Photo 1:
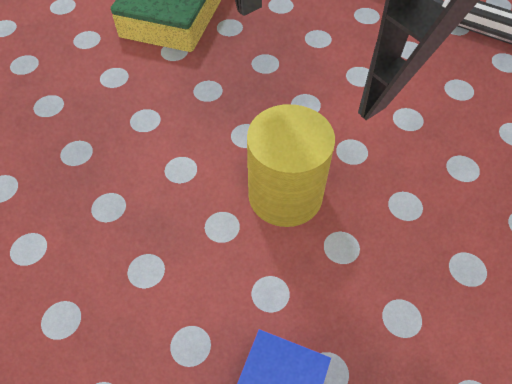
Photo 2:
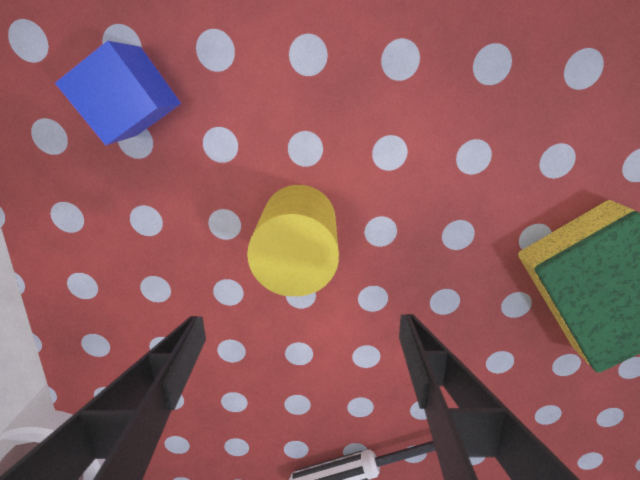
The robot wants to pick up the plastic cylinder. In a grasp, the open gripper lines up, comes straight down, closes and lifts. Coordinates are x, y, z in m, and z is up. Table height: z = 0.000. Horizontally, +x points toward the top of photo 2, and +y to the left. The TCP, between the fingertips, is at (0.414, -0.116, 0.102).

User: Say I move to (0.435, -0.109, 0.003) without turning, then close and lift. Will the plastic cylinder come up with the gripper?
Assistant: Yes

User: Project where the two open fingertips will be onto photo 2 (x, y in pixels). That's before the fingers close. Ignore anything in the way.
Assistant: (234, 207) and (361, 205)

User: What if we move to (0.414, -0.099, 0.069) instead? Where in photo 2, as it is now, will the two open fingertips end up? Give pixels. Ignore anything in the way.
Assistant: (189, 287) and (352, 286)

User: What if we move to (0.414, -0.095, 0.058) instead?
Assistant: (188, 277) and (344, 276)
